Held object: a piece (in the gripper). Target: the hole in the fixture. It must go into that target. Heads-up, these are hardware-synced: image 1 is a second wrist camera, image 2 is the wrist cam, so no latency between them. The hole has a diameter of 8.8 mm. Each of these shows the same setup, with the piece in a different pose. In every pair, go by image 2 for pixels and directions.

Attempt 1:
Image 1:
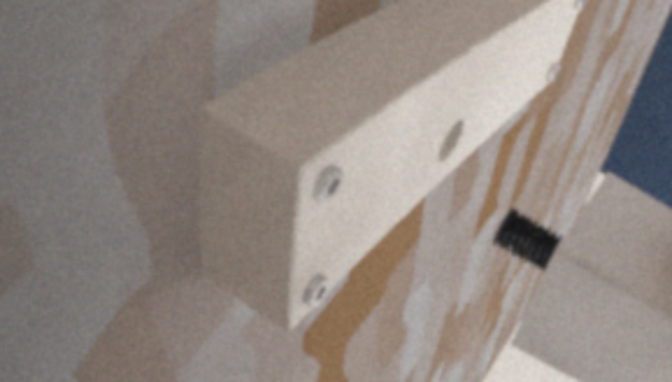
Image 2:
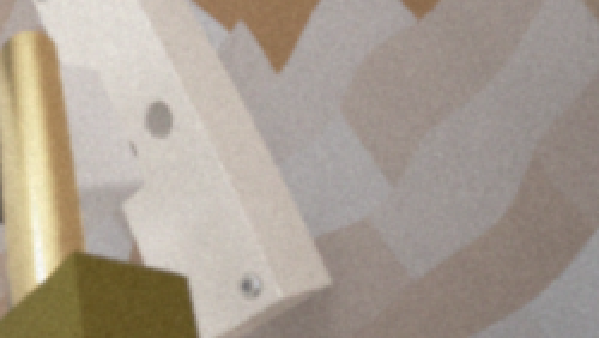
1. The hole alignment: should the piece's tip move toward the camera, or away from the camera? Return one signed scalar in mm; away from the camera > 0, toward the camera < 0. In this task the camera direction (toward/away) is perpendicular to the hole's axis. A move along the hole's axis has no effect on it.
8
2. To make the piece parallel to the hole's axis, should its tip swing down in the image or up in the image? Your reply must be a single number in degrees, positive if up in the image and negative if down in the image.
1
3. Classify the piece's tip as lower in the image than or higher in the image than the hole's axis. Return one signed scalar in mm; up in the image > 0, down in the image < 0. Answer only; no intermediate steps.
-8
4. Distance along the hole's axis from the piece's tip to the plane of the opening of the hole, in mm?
18 mm

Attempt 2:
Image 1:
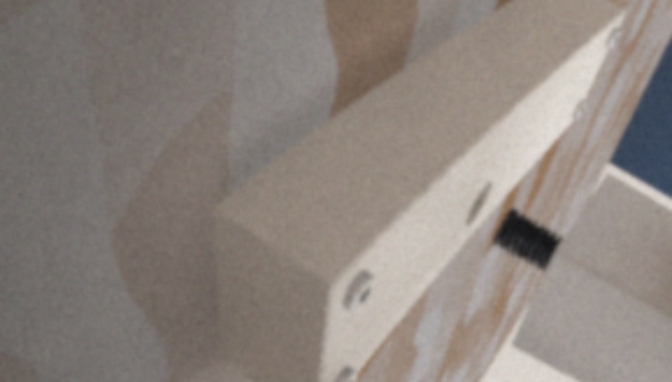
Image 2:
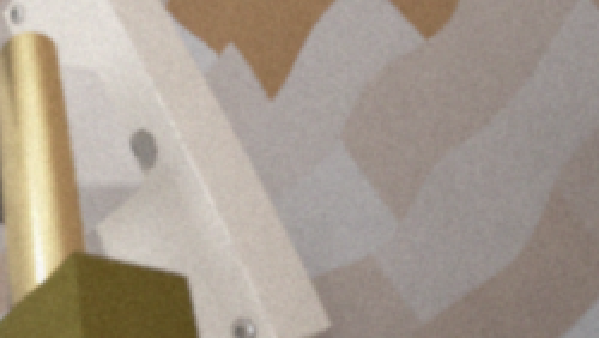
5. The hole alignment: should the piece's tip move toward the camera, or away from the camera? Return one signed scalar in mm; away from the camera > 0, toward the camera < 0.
1
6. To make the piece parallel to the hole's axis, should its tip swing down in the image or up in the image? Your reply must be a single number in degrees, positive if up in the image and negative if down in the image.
1
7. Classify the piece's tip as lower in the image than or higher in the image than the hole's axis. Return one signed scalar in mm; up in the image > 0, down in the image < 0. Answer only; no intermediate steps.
-2
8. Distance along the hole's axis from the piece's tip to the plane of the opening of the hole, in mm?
6 mm

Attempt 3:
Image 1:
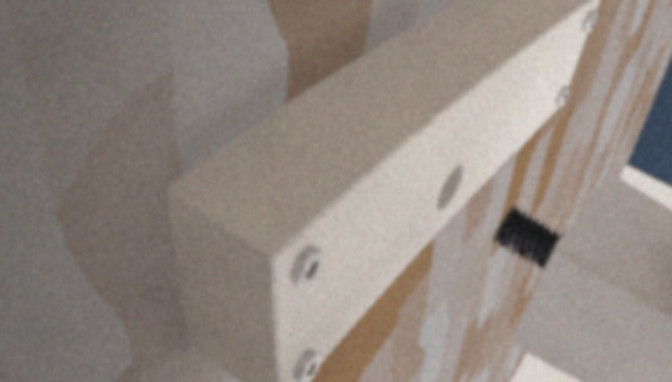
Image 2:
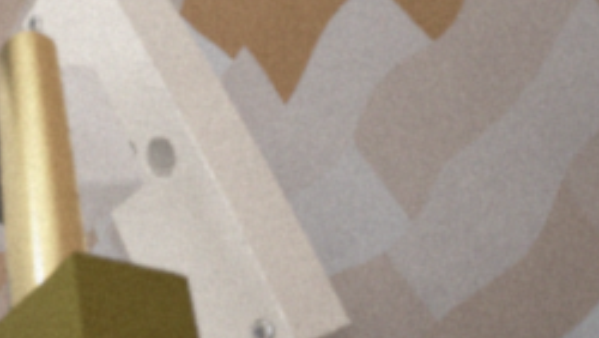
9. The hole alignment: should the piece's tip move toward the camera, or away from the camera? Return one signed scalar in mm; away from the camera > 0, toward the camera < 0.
2
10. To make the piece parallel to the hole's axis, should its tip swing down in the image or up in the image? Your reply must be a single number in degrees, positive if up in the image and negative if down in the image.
2
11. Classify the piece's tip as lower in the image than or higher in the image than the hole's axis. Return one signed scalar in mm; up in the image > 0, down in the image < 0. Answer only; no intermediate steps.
1
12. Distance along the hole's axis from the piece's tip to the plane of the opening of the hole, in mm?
11 mm

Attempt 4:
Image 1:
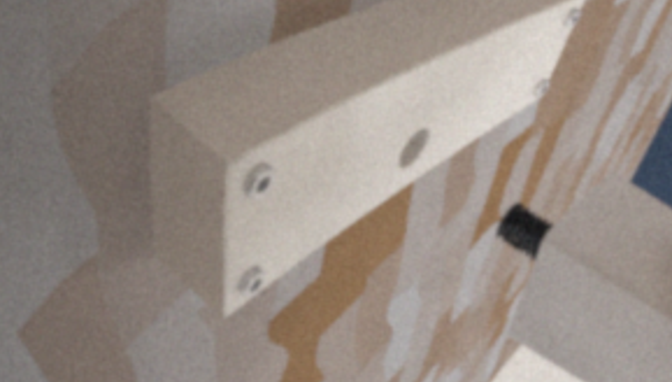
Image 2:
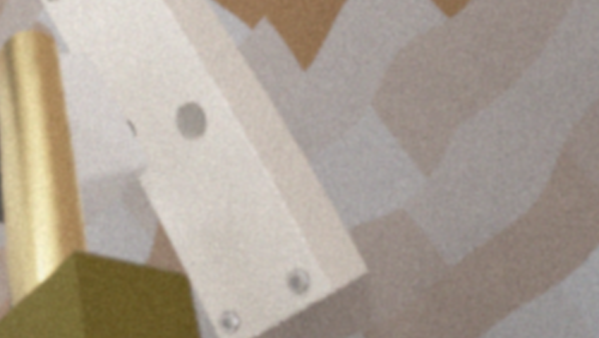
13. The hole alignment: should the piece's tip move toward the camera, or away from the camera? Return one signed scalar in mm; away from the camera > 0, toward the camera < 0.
1
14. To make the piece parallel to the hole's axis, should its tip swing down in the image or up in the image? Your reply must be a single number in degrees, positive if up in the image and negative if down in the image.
-2
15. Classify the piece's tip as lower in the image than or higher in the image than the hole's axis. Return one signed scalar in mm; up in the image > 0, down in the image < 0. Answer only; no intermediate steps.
-1
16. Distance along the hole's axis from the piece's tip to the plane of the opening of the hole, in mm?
24 mm

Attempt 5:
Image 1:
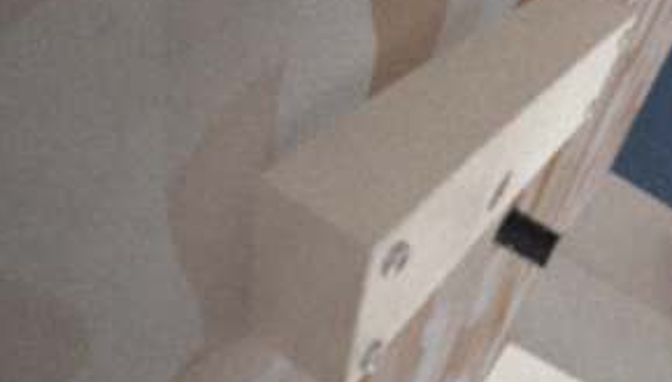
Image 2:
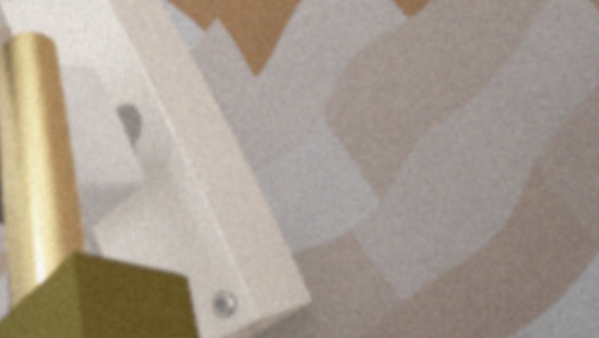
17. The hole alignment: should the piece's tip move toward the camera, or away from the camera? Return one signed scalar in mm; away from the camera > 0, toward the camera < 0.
4
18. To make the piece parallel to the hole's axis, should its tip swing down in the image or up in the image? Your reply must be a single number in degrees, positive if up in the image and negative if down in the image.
0
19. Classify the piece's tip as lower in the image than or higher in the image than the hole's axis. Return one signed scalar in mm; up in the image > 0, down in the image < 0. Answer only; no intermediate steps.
-6
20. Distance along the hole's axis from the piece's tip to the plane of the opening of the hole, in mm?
5 mm

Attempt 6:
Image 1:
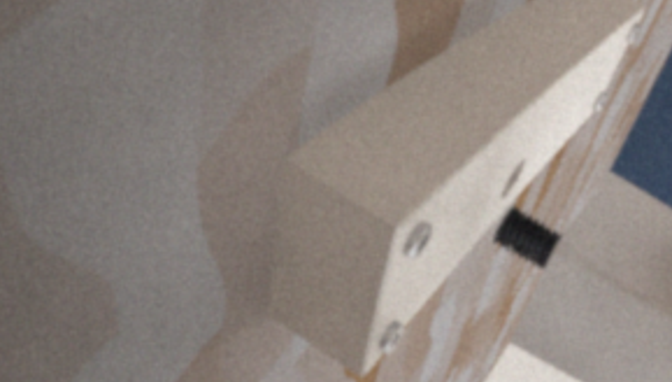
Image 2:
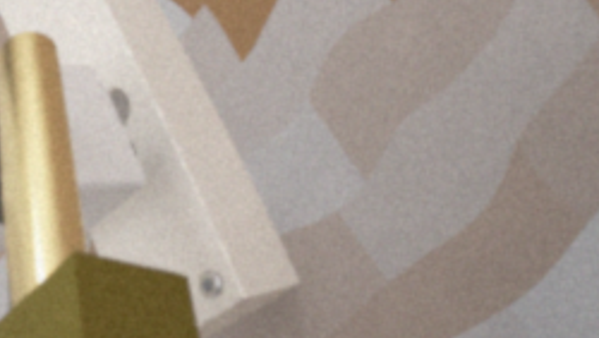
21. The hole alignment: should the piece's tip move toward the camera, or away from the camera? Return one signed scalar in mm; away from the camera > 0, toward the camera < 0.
7
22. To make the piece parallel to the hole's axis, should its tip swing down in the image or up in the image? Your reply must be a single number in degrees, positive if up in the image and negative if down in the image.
0
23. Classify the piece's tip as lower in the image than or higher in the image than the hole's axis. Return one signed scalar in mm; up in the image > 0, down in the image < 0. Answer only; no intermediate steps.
-10
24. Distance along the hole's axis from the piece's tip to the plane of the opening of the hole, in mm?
4 mm
